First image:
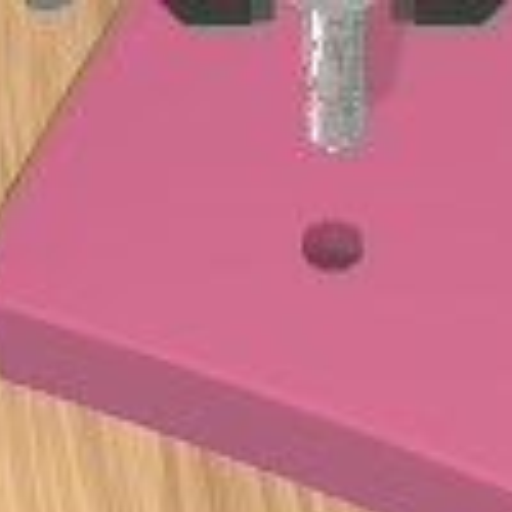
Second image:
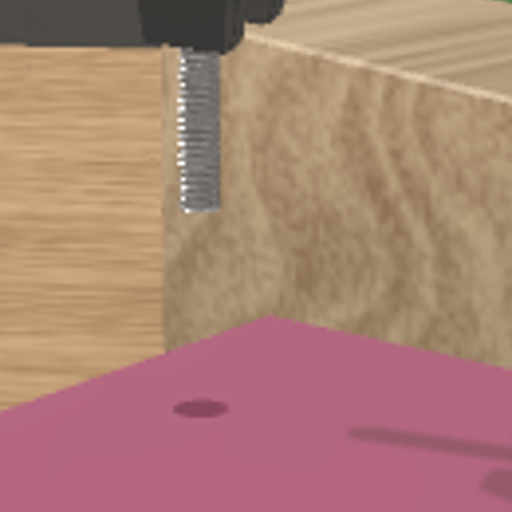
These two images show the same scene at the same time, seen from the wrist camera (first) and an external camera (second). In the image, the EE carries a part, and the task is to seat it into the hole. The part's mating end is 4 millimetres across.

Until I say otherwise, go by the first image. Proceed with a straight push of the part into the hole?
Yes. It's lined up and straight, so push it straight in.
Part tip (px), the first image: [332, 129]
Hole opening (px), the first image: [332, 245]
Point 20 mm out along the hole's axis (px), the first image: [332, 126]
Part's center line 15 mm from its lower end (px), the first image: [332, 18]
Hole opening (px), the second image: [202, 408]
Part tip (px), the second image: [200, 208]
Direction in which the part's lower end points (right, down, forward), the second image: [-0.01, 0.98, 0.20]
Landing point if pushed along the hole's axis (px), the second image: [201, 408]
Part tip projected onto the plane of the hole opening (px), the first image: [332, 245]
